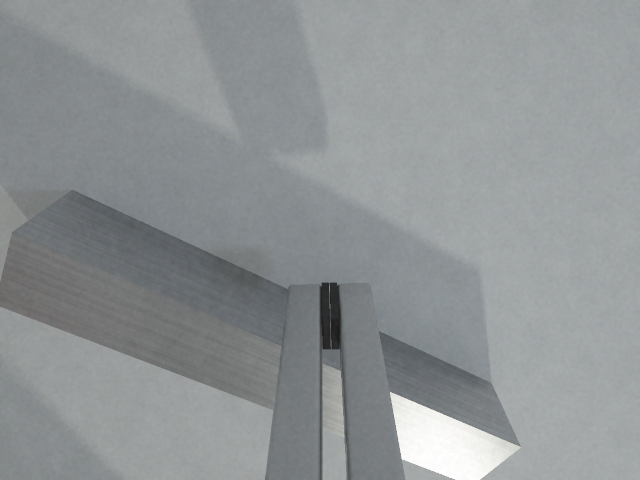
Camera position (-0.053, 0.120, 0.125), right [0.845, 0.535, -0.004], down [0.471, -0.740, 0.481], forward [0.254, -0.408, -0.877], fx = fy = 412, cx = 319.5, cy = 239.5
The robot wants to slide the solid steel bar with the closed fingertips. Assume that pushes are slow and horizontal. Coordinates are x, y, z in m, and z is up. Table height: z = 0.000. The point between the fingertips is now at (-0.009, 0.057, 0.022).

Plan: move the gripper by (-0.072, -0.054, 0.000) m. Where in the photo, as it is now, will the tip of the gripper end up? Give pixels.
(47, 315)

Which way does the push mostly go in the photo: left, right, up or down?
left

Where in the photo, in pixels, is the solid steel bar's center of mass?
(290, 351)

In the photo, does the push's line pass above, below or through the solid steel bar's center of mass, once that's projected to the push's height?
Above it

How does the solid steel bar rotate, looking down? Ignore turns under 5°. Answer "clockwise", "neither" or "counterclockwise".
counterclockwise
